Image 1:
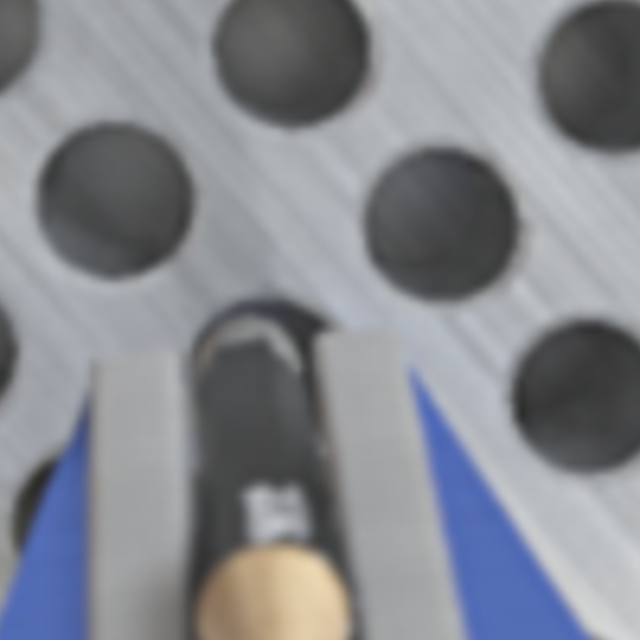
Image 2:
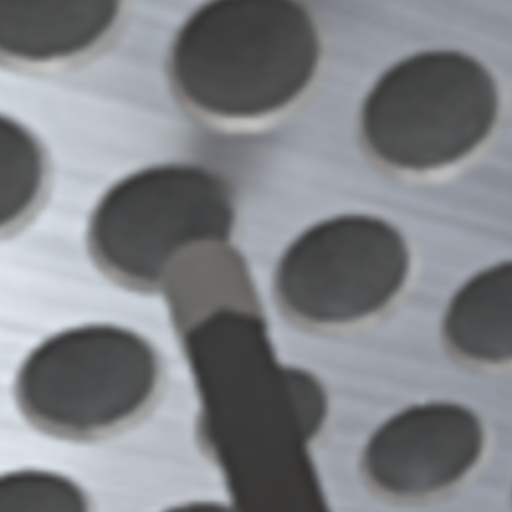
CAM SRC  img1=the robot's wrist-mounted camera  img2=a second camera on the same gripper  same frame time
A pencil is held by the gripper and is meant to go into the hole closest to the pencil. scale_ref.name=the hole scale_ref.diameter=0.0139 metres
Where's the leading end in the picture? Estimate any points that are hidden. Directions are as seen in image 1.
(247, 367)
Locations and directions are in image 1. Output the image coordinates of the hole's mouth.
(266, 376)
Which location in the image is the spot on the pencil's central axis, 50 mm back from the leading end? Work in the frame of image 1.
(257, 465)
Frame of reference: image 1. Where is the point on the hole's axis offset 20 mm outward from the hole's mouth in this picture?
(272, 411)
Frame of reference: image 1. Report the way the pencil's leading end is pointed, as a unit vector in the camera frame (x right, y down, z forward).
[-0.09, -0.07, 0.99]
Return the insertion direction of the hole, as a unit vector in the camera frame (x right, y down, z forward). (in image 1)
[-0.09, -0.08, 0.99]
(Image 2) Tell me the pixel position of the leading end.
(202, 269)
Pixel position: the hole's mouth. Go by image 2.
(166, 230)
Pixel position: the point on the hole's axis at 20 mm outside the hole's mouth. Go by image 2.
(206, 357)
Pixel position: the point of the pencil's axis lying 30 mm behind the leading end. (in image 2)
(269, 474)
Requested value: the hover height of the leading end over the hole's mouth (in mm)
5.9 mm
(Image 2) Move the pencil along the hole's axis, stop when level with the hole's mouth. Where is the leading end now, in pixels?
(190, 233)
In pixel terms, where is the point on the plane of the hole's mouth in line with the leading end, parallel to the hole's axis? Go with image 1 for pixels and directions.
(246, 358)
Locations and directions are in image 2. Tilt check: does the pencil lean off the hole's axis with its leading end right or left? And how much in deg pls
0°
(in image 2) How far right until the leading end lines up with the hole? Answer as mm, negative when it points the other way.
-2.1
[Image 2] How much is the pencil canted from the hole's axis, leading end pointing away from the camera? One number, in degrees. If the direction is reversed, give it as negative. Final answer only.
0
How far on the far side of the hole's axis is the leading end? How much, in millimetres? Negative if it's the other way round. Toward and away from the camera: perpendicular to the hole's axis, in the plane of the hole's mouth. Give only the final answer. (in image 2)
1.2
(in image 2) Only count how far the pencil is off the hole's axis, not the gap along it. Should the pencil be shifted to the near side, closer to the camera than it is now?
Yes
